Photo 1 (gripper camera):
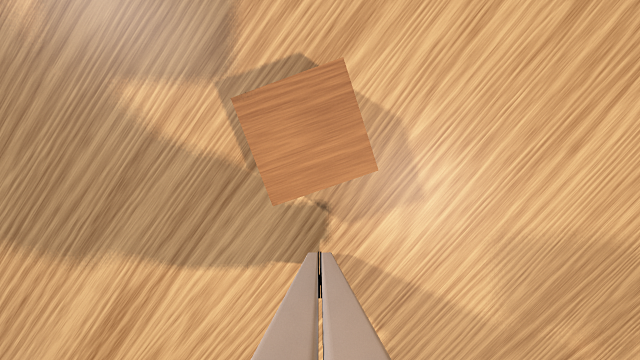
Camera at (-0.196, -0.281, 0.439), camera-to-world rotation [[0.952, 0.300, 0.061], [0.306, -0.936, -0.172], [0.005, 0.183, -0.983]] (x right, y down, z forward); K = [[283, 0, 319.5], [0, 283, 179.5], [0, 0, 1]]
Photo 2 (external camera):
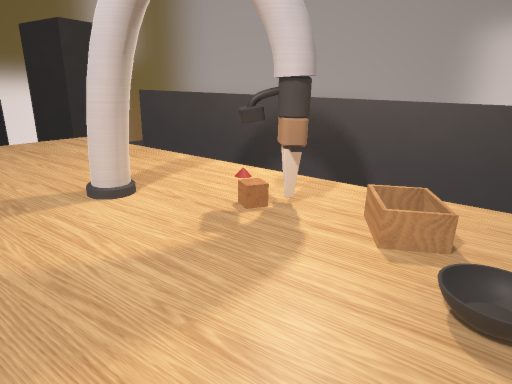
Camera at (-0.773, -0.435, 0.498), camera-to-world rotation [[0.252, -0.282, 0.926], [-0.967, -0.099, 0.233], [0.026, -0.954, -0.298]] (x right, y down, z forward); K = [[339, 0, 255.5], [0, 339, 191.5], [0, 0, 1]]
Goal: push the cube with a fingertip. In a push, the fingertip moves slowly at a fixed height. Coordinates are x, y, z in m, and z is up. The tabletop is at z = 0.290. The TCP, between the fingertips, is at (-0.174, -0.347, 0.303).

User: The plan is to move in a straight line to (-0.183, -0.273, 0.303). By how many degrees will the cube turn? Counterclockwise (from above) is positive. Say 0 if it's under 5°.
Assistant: 38

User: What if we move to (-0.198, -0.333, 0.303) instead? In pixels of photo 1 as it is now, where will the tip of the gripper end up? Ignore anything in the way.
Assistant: (283, 227)

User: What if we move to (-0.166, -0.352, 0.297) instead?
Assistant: (331, 272)

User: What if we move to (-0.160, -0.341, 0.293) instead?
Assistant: (347, 253)
